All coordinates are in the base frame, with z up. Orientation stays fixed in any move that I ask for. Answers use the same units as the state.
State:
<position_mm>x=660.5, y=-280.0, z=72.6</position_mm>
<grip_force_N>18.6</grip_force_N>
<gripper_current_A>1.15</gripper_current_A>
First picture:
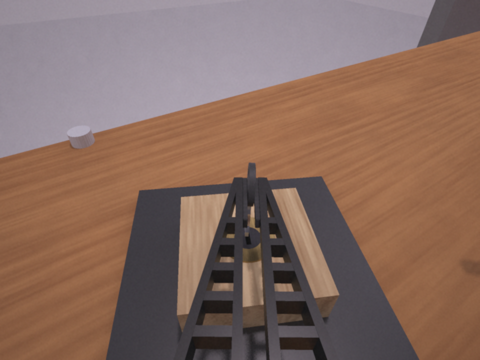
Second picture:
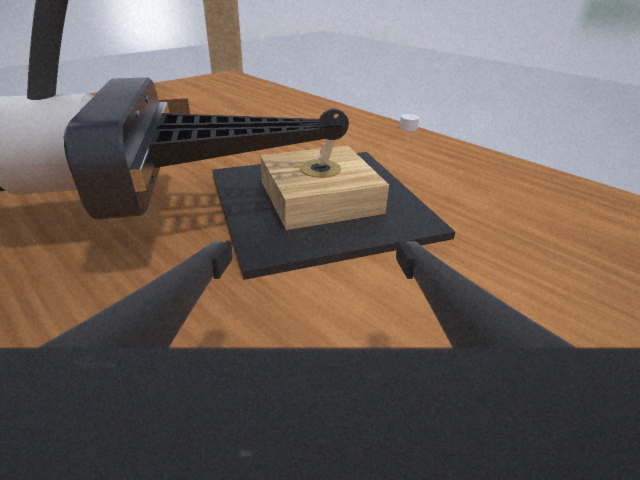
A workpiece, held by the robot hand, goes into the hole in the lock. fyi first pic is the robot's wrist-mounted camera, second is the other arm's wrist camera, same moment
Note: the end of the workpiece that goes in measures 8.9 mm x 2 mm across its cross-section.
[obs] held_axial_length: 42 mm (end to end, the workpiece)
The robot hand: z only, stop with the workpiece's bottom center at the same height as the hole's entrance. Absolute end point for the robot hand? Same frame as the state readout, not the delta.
x=660.5, y=-280.0, z=70.8

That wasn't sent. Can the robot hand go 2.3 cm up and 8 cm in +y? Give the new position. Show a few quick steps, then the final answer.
Now at x=660.5, y=-280.0, z=72.6
Move by x=0.0, y=80.0, z=23.0
x: 660.5 + 0.0 = 660.5
y: -280.0 + 80.0 = -200.0
z: 72.6 + 23.0 = 95.6
Answer: x=660.5, y=-200.0, z=95.6
